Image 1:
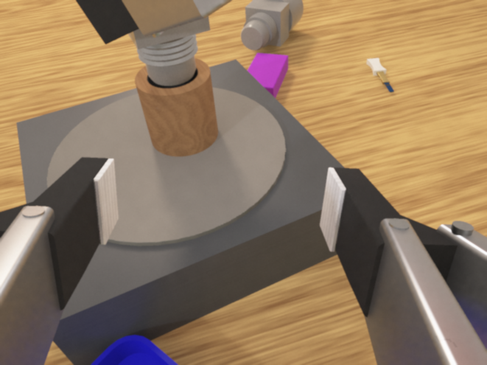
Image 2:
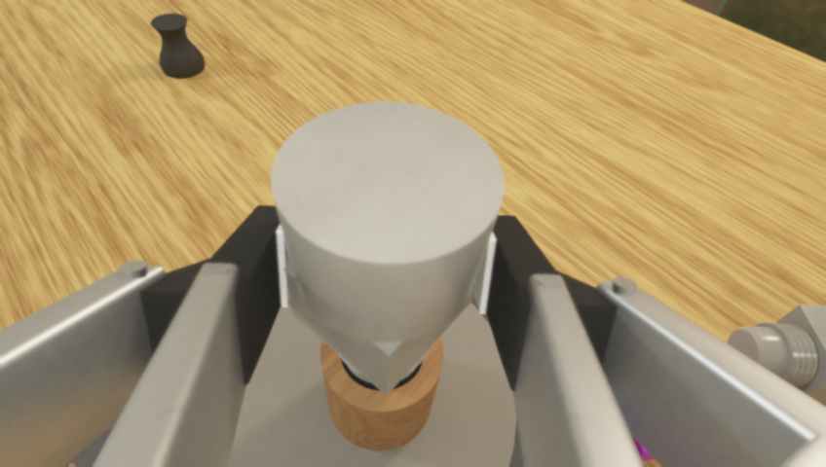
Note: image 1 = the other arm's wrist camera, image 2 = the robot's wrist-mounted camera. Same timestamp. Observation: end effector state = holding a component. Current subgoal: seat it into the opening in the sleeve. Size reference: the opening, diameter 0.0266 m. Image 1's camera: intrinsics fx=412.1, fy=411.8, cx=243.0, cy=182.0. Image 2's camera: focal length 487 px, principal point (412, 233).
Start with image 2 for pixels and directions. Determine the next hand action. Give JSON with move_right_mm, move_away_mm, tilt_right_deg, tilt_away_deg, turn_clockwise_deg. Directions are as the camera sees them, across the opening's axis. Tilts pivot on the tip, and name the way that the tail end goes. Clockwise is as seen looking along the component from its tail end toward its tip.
{"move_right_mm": 0.0, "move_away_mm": 0.3, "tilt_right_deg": 0, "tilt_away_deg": 0, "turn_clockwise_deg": 0}
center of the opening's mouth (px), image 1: (172, 74)
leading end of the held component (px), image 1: (172, 74)
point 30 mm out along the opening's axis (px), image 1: (161, 19)
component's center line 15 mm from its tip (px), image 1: (167, 48)
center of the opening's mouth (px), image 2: (382, 349)
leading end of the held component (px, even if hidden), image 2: (382, 350)
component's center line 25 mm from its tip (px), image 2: (384, 311)
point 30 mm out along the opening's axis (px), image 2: (384, 302)
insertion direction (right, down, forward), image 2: [-0.06, 0.64, 0.77]
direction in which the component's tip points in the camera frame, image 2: [-0.07, 0.64, 0.77]
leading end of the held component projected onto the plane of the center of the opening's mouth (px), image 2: (382, 350)
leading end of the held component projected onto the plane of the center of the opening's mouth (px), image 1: (173, 74)
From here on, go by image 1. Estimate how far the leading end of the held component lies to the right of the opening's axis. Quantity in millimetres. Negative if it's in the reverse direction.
0.2
